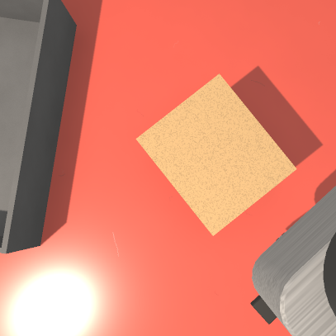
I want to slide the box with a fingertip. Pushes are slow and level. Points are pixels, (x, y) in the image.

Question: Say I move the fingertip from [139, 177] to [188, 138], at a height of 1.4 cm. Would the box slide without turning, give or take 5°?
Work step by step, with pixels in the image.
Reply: In the image, it goes mostly right.
The center of mass is at [213, 161].
The push's line passes above the center of mass.
Pushing right, above the center of mass, turns it clockwise.
Answer: No.
